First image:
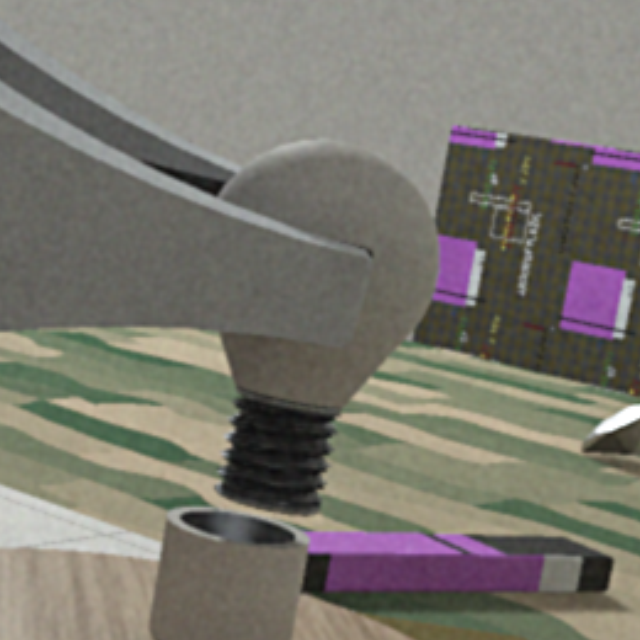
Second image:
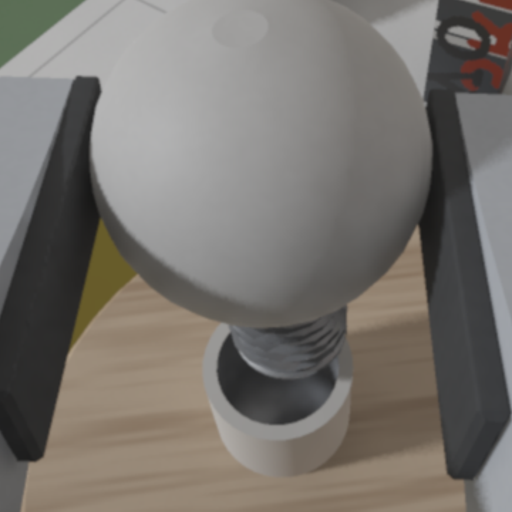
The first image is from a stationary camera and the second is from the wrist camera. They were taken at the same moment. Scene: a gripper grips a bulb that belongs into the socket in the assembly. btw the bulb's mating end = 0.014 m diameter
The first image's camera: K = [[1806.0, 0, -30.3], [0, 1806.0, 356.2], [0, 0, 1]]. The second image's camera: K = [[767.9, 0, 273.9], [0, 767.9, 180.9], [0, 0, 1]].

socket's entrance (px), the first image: (237, 526)
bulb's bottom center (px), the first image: (266, 502)
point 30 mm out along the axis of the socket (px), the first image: (277, 295)
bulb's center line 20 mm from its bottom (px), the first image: (299, 347)
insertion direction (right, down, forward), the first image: [-0.14, 0.98, 0.16]
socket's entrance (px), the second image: (277, 364)
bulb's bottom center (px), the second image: (290, 327)
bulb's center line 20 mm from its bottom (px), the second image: (274, 231)
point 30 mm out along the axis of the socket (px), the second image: (261, 230)
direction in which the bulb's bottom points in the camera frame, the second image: [0.10, 0.62, 0.78]
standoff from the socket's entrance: 4.1 mm
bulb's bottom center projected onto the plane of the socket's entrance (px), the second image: (291, 342)
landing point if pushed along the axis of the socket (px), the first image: (260, 534)

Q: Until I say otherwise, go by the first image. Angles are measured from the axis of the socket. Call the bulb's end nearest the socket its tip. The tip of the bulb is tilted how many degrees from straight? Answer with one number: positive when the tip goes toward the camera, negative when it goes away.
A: +3°

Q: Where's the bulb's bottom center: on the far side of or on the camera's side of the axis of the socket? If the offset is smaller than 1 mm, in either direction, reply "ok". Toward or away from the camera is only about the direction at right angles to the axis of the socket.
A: camera's side

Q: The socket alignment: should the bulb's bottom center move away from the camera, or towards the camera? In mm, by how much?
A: 1.5 mm away

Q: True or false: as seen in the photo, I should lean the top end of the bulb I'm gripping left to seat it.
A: True

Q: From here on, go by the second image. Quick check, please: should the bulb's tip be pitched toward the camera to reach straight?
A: No

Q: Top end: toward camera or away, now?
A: away
